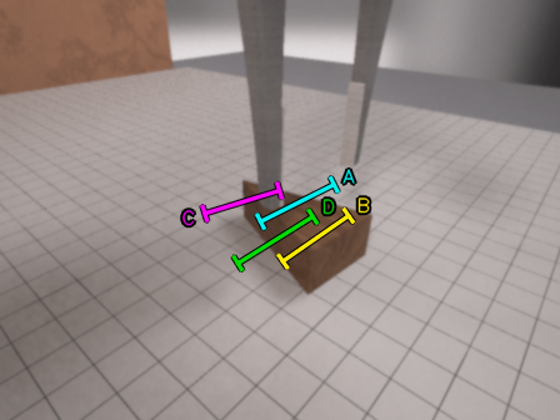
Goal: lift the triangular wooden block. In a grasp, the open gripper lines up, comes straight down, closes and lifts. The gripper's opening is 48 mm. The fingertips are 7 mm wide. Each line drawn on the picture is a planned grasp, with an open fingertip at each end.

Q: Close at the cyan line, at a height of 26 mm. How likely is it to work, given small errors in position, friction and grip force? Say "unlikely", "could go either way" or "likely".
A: unlikely
